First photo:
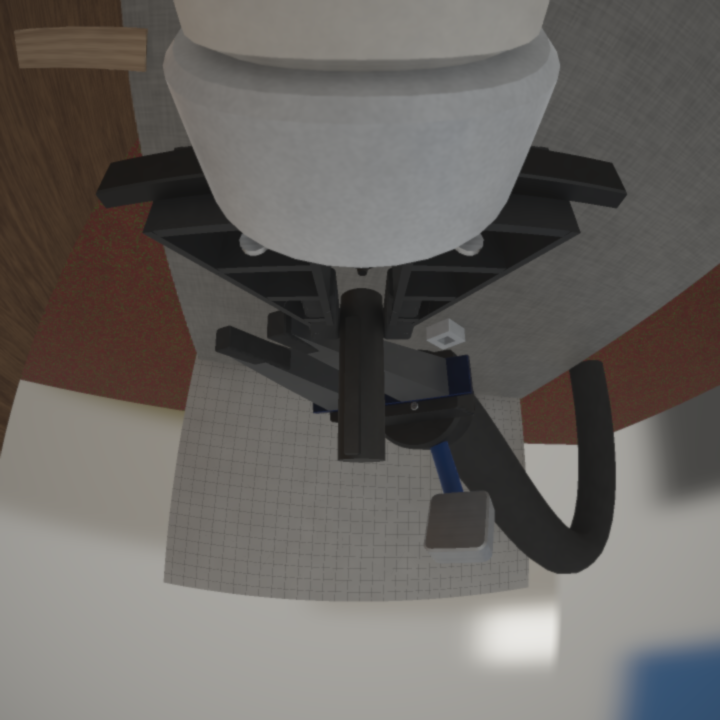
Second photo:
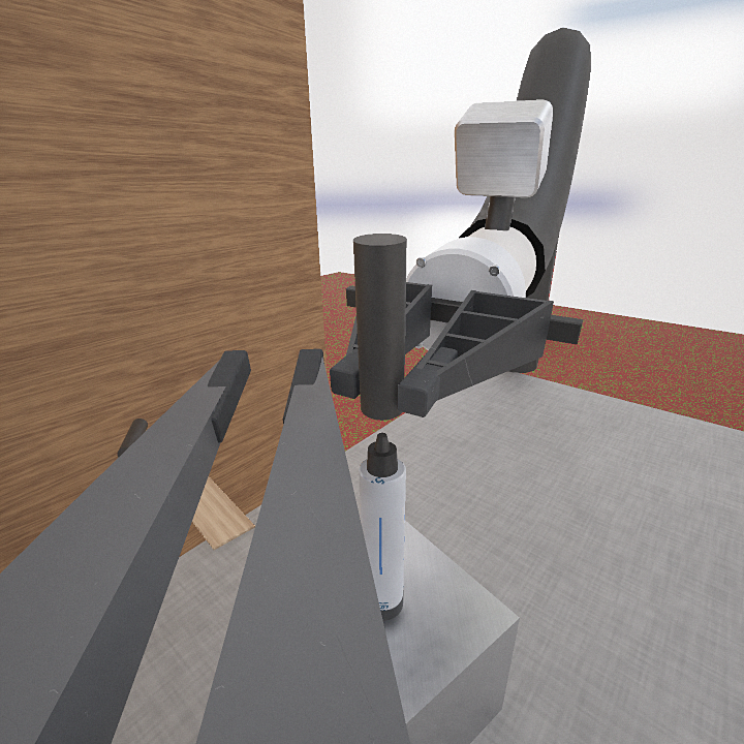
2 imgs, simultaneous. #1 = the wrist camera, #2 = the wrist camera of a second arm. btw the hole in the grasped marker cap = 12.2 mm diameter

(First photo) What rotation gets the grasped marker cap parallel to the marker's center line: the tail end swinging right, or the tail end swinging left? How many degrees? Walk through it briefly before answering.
Leading end at (361, 297)
50 mm back along its center line: (361, 437)
If it were straight, that would be at (355, 434)
The difference has a component of 6.5 px right
At about 3.19 px/mm, that's 6.5 / 3.19 = 2.0 mm
Its tail end leans asin(2.0 / 50) = 2° that way, so its leading end points left
Answer: left, 2°
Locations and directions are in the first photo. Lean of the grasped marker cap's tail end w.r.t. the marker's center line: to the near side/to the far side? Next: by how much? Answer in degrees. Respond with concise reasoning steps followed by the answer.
Leading end at (361, 297)
50 mm back along its center line: (361, 437)
If it were straight, that would be at (355, 434)
The difference has a component of 3.5 px to the far side
At about 0.75 px/mm, that's 3.5 / 0.75 = 4.7 mm
Its tail end leans asin(4.7 / 50) = 5° that way, so its leading end points to the near side
Answer: far side, 5°
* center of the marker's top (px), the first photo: (362, 273)
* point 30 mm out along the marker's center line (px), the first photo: (359, 344)
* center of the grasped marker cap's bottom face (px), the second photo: (382, 408)
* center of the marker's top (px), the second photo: (382, 435)
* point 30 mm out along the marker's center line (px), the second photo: (381, 357)
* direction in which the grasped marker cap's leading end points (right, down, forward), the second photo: [0.02, 0.86, 0.51]
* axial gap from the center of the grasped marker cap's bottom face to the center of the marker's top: 11.1 mm
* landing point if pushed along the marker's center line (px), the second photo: (382, 435)
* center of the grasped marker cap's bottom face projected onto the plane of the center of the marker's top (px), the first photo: (362, 273)
